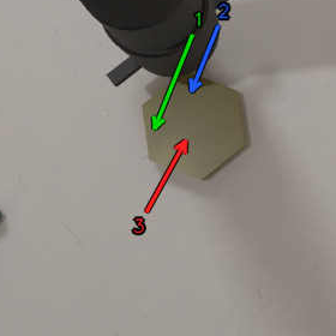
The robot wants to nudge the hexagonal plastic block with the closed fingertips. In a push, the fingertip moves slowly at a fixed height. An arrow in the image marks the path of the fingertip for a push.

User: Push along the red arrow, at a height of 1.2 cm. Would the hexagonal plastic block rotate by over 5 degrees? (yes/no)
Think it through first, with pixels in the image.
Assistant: The push goes from [146, 211] to [185, 141].
In the image, it goes mostly up.
The center of mass is at [194, 126].
The push's line passes through the center of mass.
Pushing up, through the center of mass, slides it with almost no turn.
Answer: no
